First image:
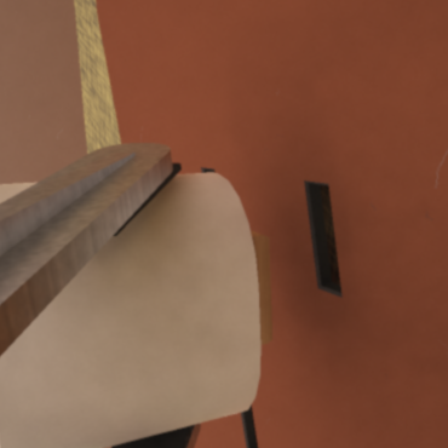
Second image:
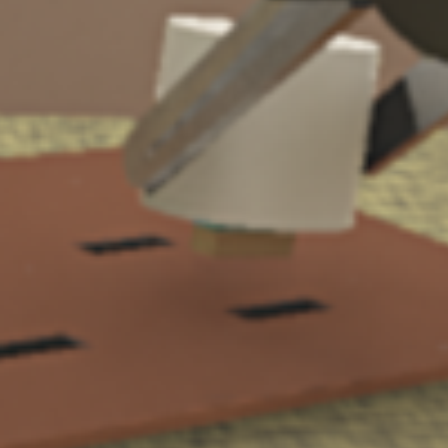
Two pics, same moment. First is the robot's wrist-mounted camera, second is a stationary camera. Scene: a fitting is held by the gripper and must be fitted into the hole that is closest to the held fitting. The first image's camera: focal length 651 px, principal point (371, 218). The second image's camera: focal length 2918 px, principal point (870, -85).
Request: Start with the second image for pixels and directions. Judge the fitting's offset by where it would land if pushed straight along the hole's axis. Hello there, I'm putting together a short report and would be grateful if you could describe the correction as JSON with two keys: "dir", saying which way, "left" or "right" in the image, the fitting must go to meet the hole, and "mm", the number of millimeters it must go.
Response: {"dir": "right", "mm": 8.6}

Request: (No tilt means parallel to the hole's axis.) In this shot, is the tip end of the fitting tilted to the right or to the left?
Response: It's tilted to the left.

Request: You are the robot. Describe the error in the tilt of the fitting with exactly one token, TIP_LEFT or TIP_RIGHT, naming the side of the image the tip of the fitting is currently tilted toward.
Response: TIP_LEFT

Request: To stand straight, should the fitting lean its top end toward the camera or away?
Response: toward

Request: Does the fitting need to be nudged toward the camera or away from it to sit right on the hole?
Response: Away from it

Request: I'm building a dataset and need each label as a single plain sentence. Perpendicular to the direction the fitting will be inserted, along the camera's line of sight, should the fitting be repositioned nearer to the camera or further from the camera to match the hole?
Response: It should be repositioned further from the camera.
